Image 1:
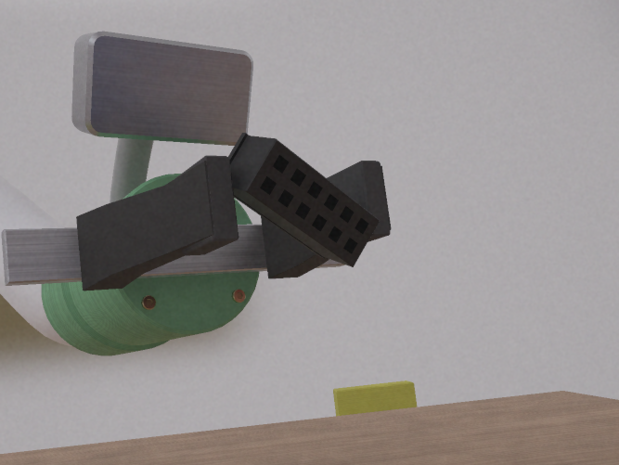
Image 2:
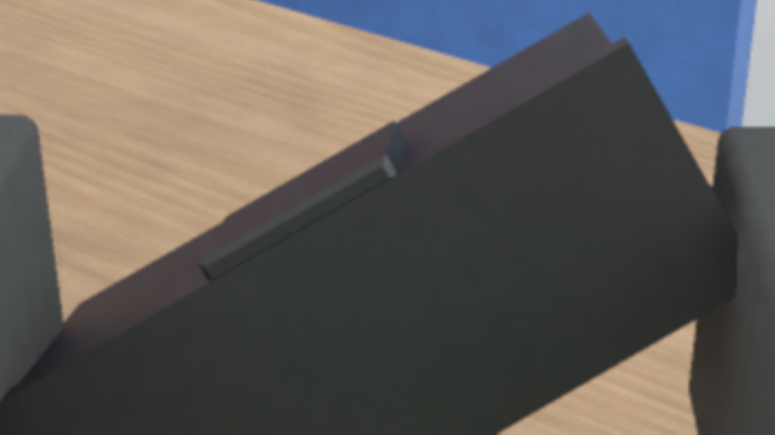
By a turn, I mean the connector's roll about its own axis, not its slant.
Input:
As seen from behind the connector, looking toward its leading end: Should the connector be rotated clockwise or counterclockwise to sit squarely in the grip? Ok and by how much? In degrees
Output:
31 degrees clockwise
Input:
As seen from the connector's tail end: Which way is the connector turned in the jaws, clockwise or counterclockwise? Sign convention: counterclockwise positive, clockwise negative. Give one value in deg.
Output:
31
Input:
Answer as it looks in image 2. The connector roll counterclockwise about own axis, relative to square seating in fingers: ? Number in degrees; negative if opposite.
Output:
31
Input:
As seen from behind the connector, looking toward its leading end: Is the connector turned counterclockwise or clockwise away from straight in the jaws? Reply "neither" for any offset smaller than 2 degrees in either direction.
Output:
counterclockwise
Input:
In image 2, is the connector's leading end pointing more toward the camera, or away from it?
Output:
away
